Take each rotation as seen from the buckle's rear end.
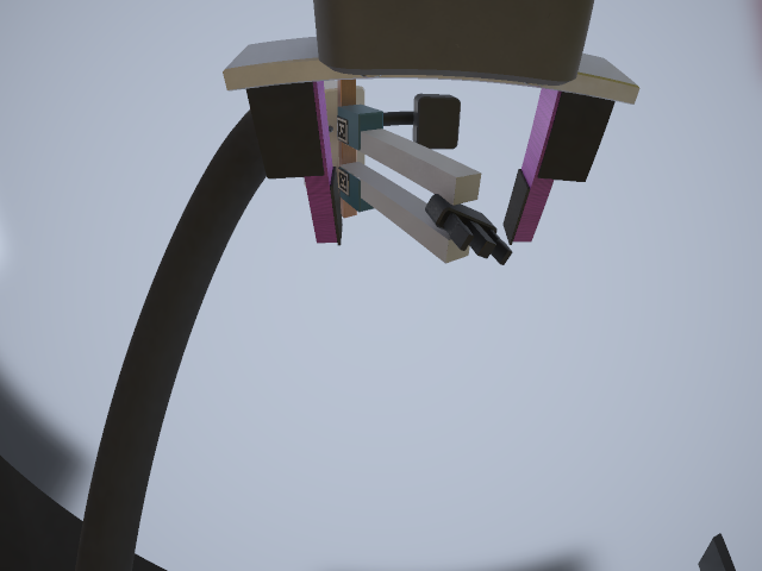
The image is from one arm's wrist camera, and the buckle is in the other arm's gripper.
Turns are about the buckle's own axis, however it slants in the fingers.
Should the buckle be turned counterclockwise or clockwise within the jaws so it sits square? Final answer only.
clockwise
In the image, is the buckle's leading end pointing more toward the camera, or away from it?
toward
